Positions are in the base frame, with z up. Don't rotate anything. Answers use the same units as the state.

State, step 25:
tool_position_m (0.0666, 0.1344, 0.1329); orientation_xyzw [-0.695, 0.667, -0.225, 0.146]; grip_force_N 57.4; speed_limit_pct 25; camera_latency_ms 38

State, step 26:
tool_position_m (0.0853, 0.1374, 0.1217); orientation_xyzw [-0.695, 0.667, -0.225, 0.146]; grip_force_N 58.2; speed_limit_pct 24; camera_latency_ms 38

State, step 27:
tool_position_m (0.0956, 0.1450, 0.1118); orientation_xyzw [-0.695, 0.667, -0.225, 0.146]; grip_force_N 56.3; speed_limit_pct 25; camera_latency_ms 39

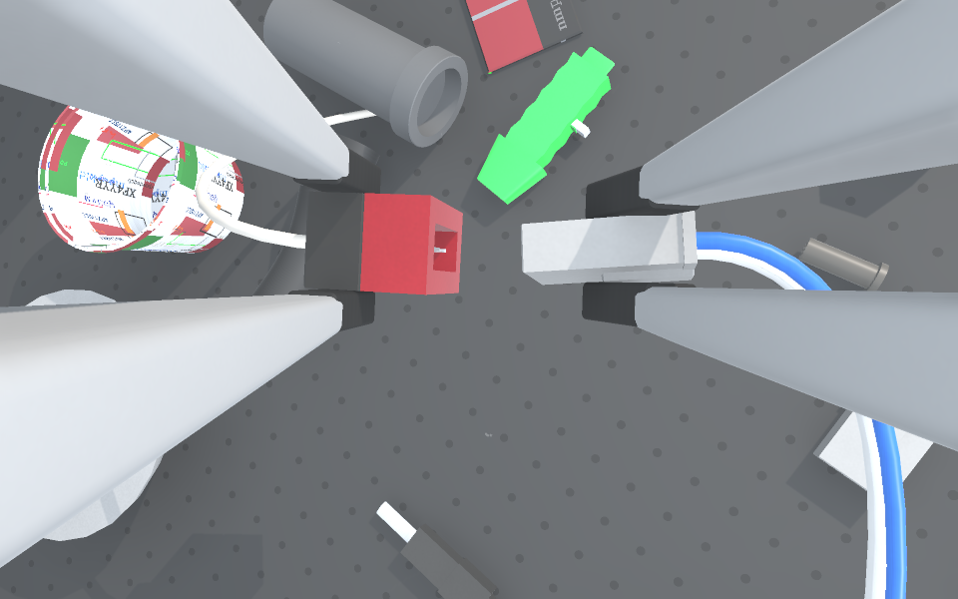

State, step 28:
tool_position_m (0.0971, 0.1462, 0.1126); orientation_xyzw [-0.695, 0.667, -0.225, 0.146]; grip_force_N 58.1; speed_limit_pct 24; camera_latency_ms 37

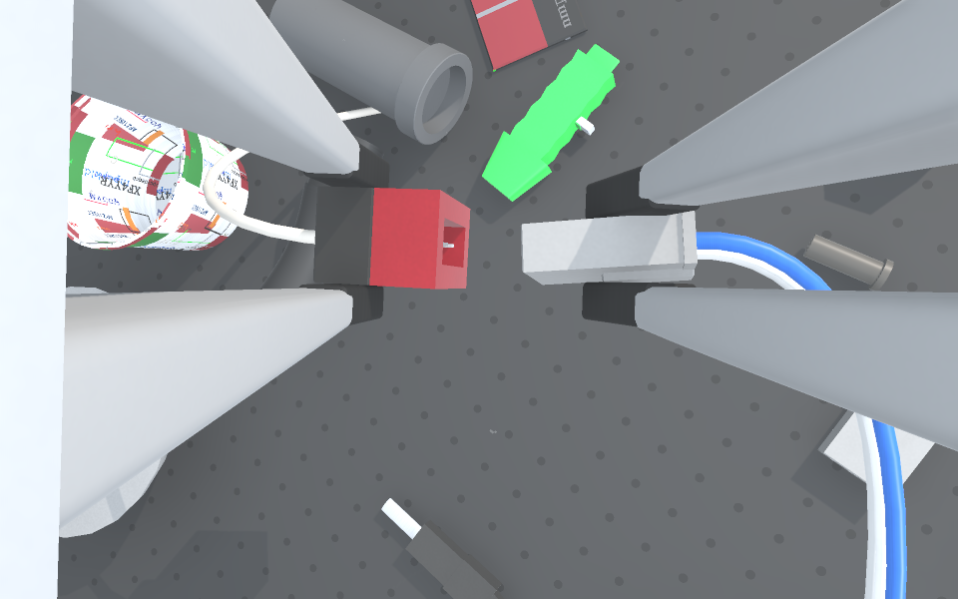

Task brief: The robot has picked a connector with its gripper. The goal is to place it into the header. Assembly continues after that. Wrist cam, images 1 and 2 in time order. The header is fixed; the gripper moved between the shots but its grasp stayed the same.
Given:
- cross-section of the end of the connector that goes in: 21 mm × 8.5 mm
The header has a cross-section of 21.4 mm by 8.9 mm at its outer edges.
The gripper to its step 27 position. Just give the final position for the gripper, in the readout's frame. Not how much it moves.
(0.0956, 0.1450, 0.1118)
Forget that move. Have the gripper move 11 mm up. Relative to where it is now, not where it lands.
(0.0000, 0.0000, 0.0110)
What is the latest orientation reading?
[-0.695, 0.667, -0.225, 0.146]
